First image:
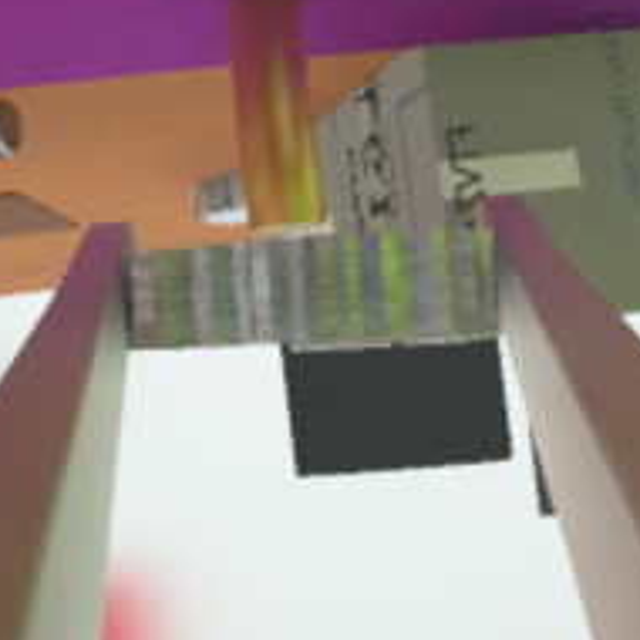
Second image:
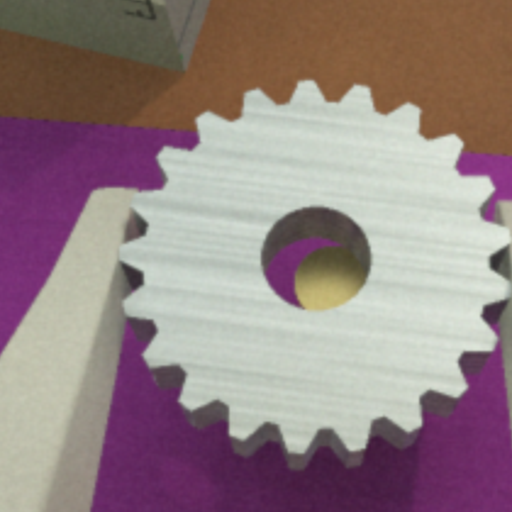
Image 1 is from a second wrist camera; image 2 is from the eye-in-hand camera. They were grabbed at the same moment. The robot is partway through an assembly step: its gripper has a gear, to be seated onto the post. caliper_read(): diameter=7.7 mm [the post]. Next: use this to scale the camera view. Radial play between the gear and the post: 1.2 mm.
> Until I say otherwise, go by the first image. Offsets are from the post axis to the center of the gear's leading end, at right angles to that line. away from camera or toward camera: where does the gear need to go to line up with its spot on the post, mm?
away from camera, 1.2 mm
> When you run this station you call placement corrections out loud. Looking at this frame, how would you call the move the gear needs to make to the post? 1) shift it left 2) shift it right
1
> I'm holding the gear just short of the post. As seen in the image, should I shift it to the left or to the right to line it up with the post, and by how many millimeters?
To the left, 1.7 mm
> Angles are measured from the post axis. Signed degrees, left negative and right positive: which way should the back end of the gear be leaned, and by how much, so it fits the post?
+3°
